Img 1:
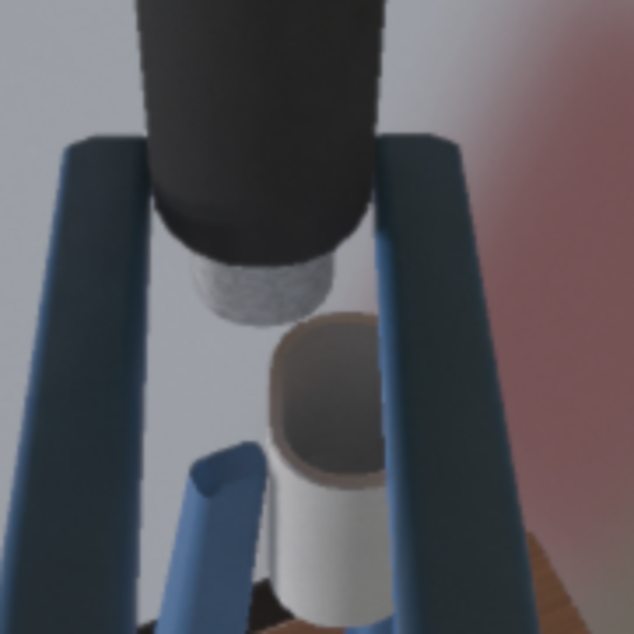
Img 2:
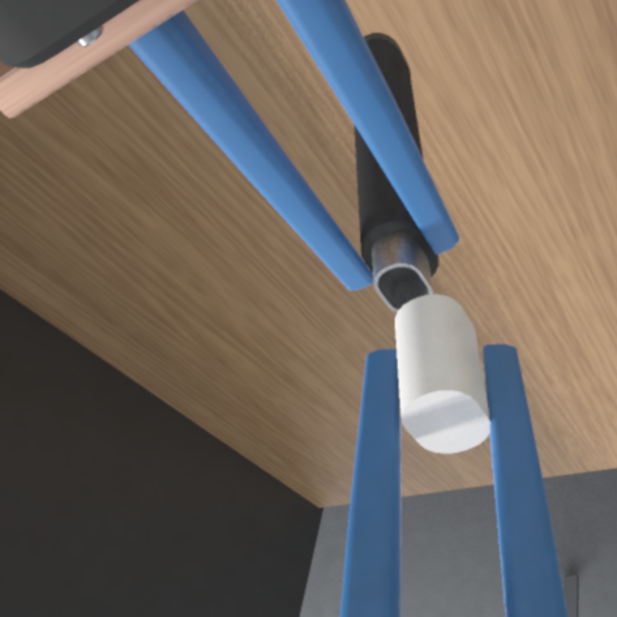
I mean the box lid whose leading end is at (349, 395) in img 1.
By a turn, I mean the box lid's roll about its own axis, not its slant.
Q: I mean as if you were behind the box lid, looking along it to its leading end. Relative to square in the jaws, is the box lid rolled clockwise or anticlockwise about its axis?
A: Anticlockwise

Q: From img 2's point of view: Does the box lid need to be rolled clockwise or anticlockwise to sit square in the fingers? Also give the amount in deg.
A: Clockwise, 24°

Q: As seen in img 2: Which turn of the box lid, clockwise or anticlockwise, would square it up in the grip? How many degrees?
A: Clockwise, 24°

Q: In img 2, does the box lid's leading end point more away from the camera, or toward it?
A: Away
